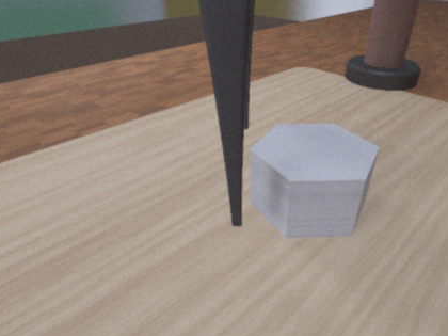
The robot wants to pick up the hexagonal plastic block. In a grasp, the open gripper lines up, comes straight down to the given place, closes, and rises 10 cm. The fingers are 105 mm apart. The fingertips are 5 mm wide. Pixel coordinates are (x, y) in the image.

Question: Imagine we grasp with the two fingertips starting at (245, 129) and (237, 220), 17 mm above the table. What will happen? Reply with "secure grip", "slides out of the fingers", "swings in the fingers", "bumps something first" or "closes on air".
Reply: closes on air
